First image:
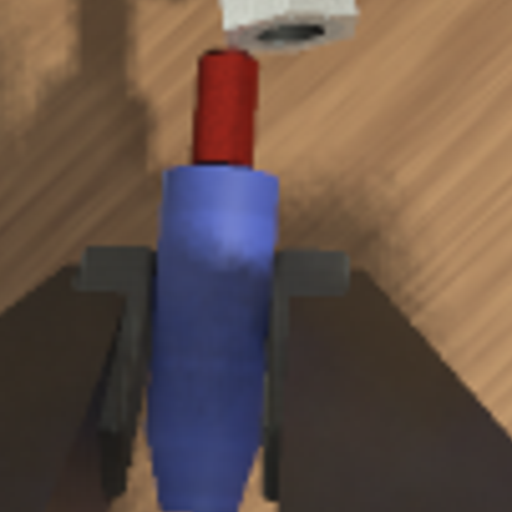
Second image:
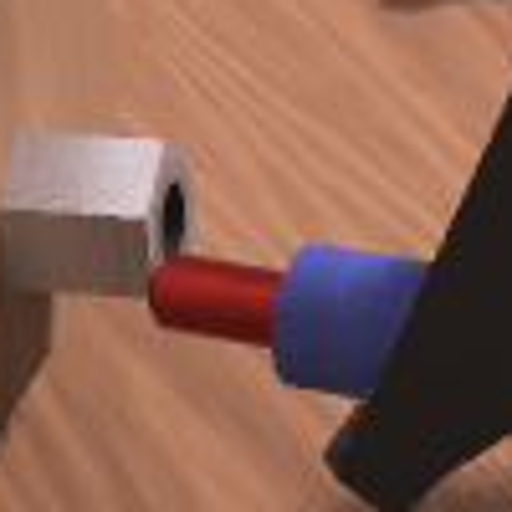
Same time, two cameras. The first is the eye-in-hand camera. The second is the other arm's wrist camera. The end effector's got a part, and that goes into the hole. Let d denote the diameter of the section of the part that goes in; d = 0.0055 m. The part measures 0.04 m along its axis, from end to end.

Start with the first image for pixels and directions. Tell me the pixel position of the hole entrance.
[290, 33]
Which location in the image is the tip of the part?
[229, 53]
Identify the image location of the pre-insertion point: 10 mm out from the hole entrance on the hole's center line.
[303, 146]
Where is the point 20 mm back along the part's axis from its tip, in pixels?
[214, 278]
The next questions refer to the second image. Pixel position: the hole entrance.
[172, 222]
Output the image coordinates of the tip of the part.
[159, 288]
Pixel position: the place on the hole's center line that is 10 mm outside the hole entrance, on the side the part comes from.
[307, 231]
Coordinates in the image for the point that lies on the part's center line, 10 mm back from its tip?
[288, 312]
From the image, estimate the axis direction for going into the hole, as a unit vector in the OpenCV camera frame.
[-0.96, -0.10, 0.25]
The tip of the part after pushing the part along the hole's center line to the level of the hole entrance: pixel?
[153, 288]
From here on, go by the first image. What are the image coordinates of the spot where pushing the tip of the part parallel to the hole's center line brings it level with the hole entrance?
[228, 47]
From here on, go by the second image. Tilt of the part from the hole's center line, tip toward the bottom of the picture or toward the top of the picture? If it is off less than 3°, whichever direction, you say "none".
Up
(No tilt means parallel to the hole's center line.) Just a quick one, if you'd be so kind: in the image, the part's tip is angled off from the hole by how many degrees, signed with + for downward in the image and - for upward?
-5°
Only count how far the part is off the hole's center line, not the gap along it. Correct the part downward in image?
No
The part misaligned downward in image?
Yes
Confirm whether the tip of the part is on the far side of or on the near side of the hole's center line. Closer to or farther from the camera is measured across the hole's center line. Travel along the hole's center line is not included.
Near side
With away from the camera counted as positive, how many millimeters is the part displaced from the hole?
-3.6 mm
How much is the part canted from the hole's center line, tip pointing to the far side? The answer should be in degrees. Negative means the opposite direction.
+8
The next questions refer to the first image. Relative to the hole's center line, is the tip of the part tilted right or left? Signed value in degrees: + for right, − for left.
+10
